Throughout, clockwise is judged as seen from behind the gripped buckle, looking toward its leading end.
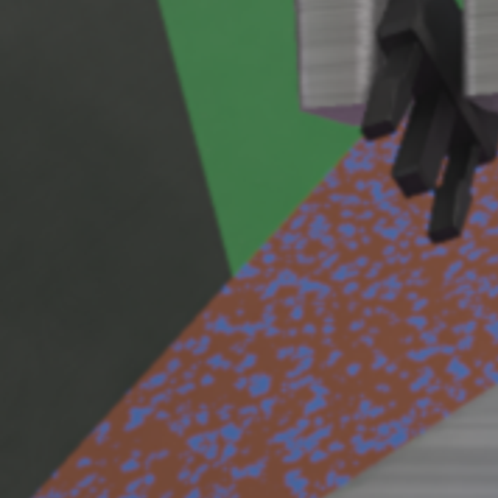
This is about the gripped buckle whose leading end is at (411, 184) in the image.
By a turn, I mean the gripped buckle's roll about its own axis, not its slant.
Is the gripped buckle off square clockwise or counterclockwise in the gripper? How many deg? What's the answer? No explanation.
Clockwise, 16°
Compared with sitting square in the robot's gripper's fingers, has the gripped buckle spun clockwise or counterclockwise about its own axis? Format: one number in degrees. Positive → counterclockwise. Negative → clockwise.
-16
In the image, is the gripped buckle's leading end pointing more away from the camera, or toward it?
Toward
